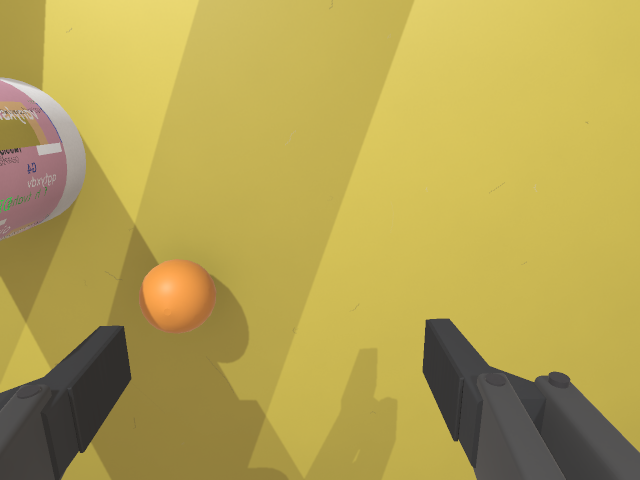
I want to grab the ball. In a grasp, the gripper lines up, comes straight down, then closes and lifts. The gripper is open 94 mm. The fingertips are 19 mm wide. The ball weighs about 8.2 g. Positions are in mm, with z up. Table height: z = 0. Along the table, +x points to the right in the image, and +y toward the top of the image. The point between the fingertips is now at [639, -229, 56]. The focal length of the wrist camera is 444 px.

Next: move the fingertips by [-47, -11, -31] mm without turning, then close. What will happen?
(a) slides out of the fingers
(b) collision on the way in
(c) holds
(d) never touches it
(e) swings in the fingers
a
